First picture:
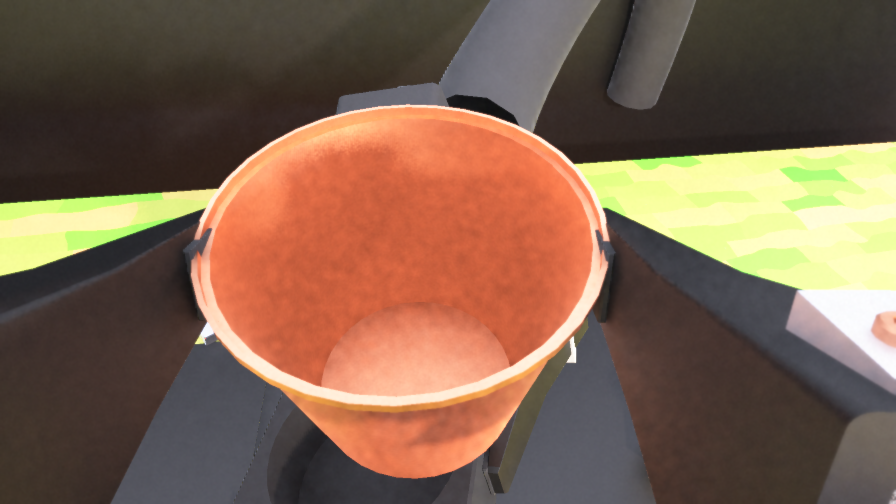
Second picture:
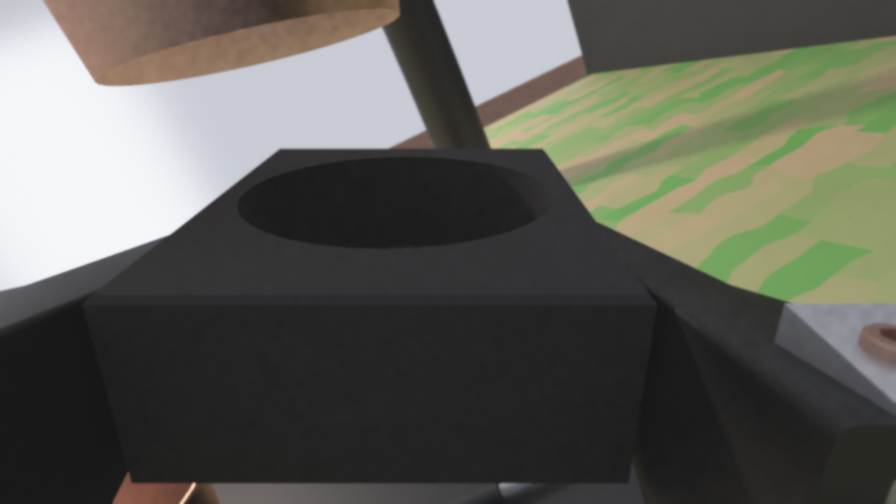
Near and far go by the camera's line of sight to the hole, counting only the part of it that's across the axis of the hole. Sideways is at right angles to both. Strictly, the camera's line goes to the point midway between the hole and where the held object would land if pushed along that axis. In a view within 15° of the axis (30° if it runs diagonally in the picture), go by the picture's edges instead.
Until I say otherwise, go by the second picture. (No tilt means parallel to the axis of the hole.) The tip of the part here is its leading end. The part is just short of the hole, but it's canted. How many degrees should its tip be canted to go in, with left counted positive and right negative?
+12°

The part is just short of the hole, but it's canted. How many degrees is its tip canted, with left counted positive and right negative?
-12°

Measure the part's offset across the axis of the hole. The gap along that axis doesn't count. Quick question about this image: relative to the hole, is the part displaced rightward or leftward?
It's displaced leftward.

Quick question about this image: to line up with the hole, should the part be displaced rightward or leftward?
It should be displaced rightward.

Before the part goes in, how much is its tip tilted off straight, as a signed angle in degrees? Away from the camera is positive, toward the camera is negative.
-8°

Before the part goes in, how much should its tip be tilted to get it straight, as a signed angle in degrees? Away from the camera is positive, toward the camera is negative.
+8°

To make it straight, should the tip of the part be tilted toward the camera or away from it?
The tip should be tilted 8° away from the camera.
